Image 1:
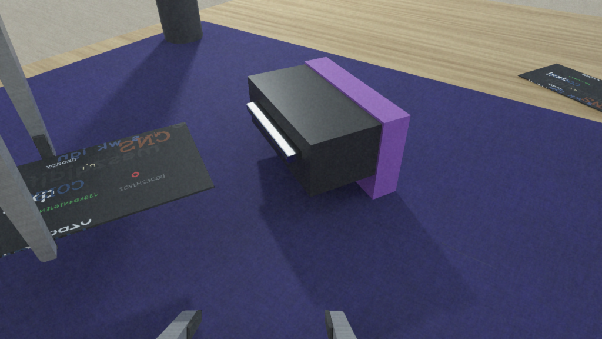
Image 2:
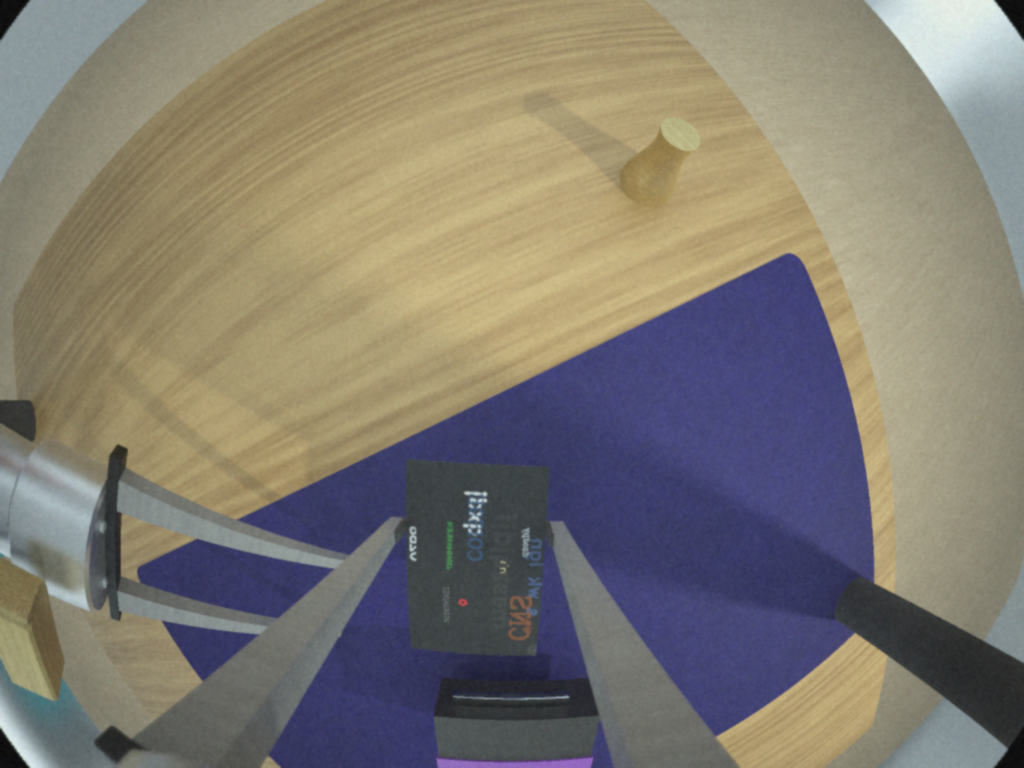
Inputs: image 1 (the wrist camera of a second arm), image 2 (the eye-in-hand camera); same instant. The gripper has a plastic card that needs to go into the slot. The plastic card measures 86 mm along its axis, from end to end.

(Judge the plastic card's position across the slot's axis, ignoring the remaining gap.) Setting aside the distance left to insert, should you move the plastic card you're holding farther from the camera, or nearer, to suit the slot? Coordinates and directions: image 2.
Farther
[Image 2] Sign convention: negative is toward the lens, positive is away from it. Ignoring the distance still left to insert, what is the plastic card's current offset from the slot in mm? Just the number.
-10.5
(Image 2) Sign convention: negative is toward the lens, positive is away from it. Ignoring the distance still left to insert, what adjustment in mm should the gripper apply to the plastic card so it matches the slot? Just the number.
10.5
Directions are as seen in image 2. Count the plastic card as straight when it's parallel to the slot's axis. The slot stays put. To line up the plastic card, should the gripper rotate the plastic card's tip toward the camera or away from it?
Rotate the tip 2° away from the camera.
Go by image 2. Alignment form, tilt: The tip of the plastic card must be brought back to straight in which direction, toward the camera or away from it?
The tip must be brought back 2° away from the camera.
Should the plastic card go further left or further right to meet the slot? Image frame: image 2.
right
